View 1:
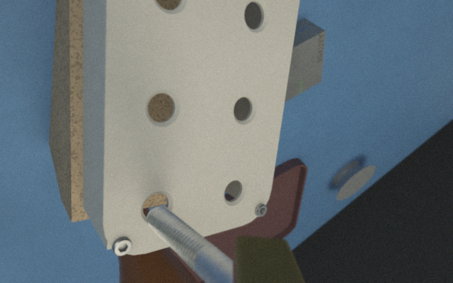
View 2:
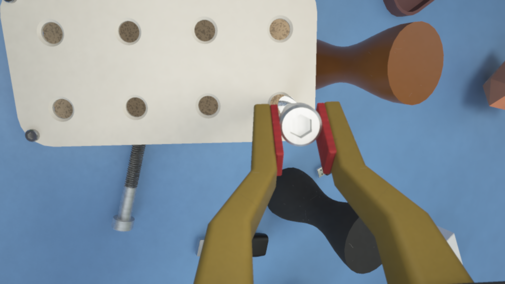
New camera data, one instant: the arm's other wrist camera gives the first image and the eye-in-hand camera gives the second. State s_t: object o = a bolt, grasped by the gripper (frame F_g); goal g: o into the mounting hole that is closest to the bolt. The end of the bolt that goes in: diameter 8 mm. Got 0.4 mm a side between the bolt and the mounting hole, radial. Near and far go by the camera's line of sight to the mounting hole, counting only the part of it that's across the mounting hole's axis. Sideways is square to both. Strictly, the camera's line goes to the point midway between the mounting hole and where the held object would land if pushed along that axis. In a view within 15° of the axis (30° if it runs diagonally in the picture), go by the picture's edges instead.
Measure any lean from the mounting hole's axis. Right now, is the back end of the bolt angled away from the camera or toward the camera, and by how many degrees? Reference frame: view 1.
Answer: Toward the camera, 2 degrees
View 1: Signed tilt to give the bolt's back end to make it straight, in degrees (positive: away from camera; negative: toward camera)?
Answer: +2°
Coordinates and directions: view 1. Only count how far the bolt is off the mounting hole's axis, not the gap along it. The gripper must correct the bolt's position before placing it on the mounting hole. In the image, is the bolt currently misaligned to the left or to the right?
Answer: To the left
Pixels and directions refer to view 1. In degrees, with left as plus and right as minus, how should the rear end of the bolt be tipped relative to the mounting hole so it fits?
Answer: +2°
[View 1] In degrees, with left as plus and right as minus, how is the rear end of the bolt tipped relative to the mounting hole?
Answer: -2°
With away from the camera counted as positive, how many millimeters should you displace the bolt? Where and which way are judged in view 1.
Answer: -2.2 mm
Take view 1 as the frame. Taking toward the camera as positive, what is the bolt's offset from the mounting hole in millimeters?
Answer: -2.2 mm
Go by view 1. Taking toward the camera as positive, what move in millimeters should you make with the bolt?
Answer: 2.2 mm
